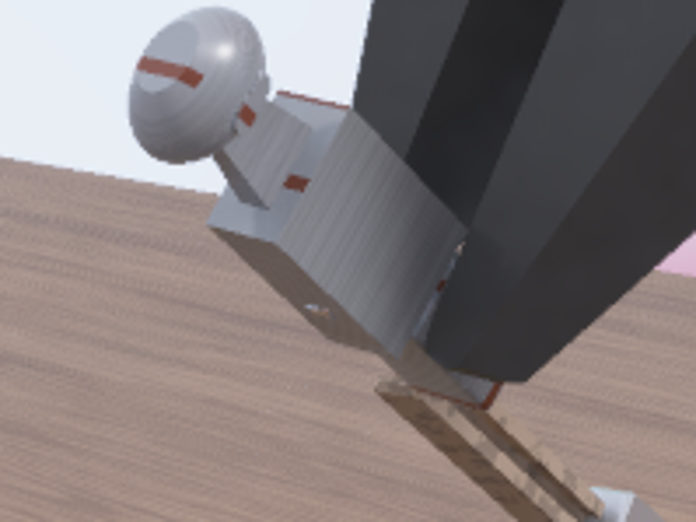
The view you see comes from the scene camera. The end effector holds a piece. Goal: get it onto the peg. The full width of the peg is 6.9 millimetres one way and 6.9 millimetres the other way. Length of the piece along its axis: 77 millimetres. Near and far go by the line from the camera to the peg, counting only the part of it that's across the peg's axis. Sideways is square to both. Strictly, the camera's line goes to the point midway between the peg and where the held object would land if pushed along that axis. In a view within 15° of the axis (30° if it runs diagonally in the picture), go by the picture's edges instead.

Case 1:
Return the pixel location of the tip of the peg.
(402, 365)

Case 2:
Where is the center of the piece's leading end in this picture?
(472, 360)

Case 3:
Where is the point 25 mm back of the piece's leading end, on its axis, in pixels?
(381, 269)

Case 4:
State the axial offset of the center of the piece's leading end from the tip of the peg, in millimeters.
2.1

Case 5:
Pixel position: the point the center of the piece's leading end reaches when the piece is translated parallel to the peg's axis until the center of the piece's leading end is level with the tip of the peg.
(480, 367)

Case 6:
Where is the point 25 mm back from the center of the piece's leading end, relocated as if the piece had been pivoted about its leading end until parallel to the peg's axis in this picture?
(376, 268)

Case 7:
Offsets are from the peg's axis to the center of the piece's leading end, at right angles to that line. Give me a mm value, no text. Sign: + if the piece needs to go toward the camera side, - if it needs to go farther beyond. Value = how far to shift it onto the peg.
-8.7

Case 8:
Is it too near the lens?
Yes

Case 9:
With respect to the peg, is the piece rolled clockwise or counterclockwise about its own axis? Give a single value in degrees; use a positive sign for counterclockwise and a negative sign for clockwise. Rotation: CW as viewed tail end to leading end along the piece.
-7.2

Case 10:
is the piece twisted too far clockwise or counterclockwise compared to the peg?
clockwise

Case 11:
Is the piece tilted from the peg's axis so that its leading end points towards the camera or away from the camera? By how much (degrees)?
1.3 degrees away

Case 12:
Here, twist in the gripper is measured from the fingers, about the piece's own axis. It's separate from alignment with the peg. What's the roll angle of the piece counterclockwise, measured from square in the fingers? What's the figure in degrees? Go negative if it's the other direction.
17.6
